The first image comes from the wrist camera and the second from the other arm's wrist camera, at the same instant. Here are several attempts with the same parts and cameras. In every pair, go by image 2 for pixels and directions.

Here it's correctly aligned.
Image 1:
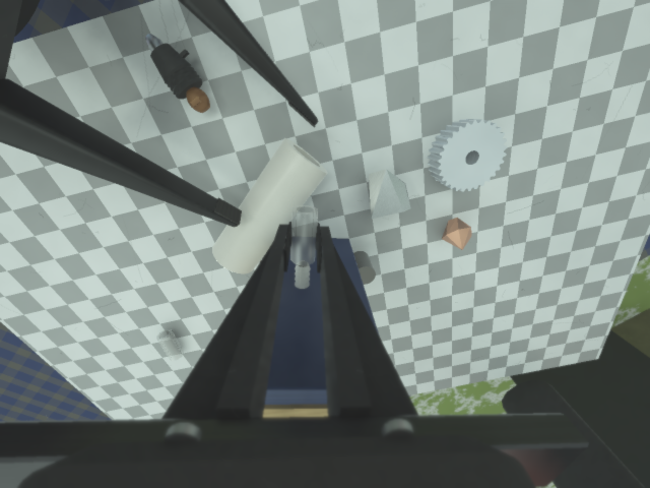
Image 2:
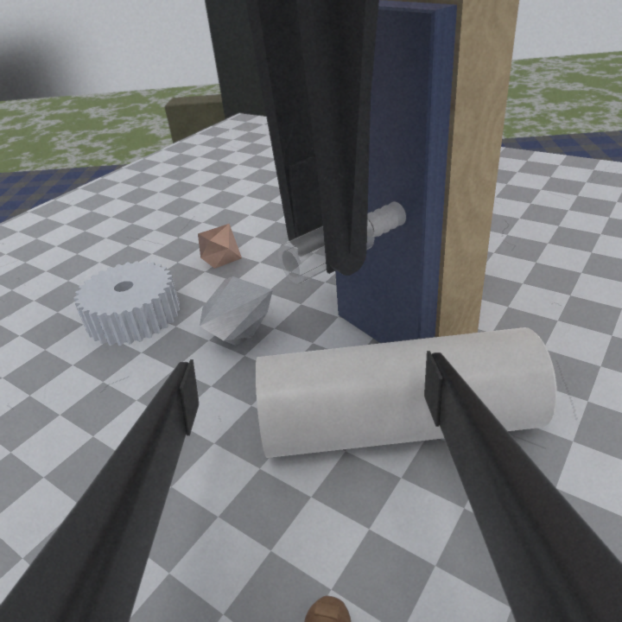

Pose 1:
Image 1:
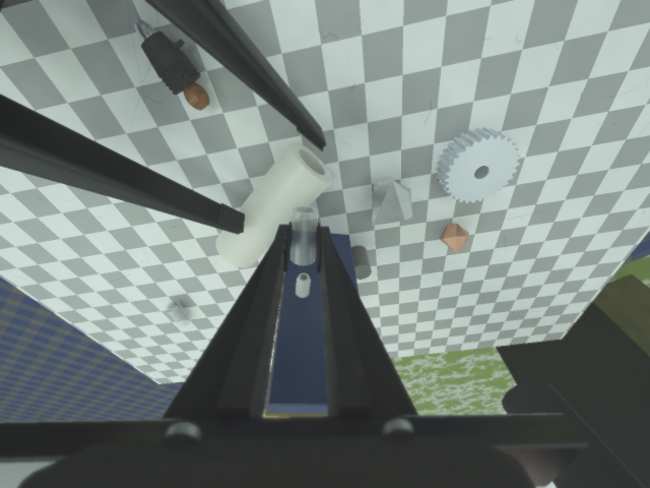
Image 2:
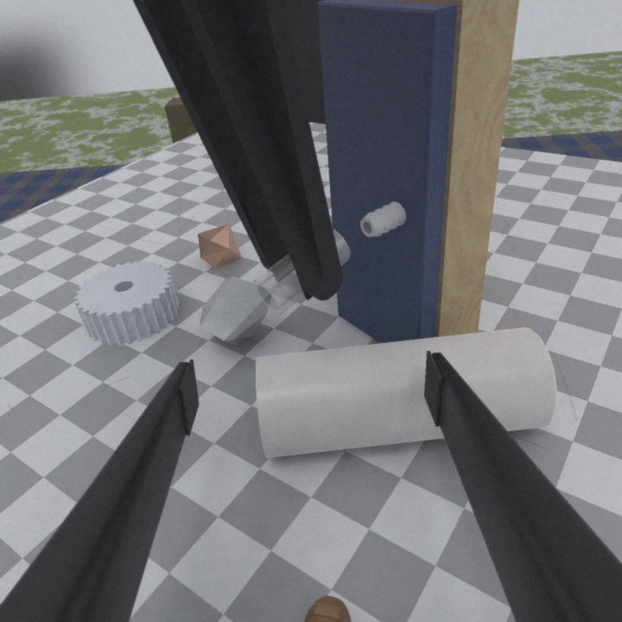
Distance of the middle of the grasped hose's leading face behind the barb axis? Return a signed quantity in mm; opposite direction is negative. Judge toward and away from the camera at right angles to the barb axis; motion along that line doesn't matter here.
-1.9

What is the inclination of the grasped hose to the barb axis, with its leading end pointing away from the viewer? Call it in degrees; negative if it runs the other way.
-5
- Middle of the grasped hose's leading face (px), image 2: (335, 243)
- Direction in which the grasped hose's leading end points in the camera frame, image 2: [0.72, -0.60, 0.35]

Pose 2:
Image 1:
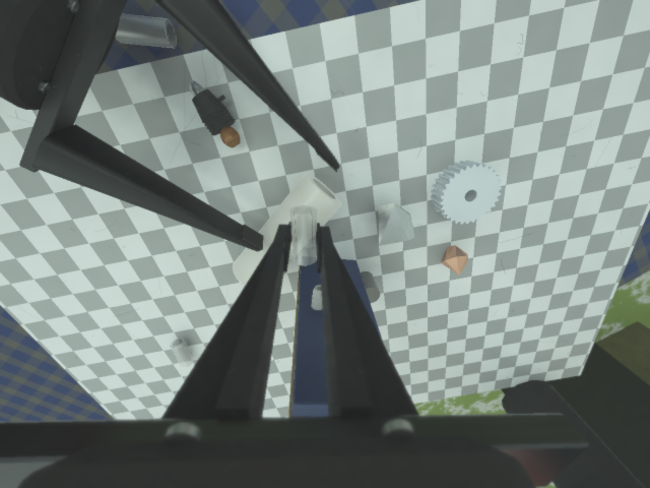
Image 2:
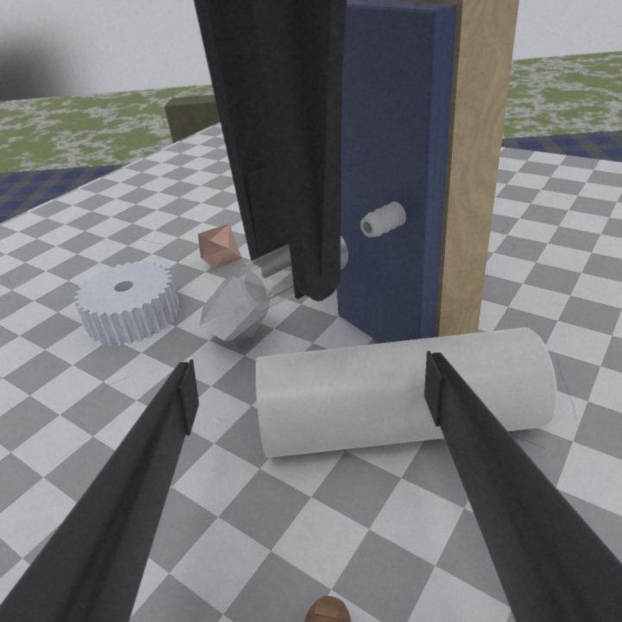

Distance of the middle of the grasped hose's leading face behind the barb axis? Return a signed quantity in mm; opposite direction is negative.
-13.5

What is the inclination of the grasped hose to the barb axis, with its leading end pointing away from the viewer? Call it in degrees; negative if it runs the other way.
7
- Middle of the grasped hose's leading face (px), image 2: (332, 248)
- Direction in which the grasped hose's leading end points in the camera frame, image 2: [0.72, -0.41, 0.56]
